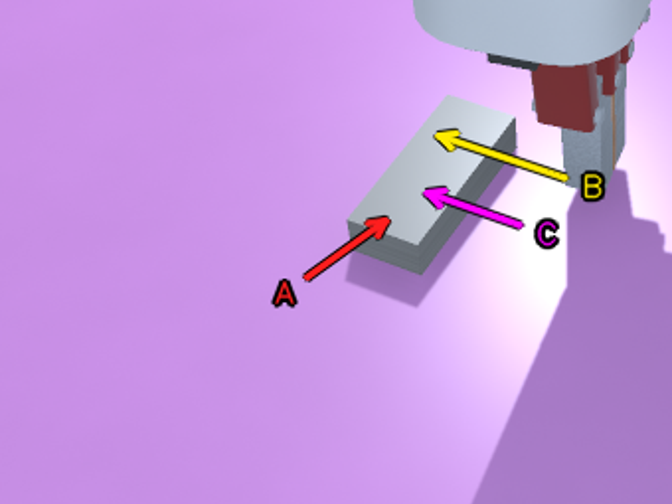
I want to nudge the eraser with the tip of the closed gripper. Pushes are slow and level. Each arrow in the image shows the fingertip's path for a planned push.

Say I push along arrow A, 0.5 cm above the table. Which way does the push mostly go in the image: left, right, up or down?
right

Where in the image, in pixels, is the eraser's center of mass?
[434, 182]

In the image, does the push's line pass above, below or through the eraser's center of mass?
Through it

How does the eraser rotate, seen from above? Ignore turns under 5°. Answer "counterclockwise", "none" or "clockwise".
none
